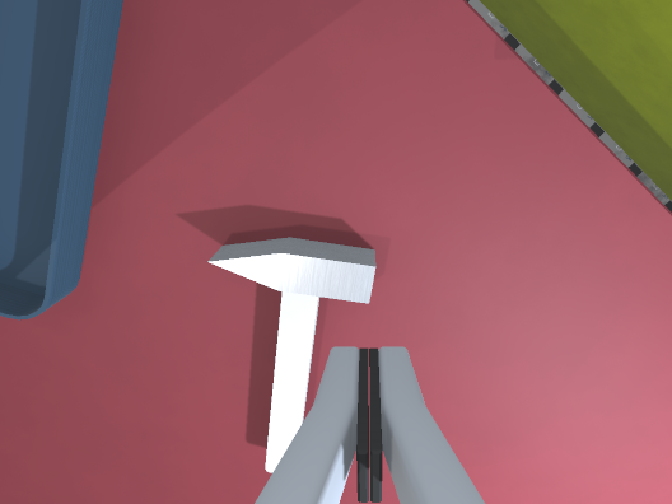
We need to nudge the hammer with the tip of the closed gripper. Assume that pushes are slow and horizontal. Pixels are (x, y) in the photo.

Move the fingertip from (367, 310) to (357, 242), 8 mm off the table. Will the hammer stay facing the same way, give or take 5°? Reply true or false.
false
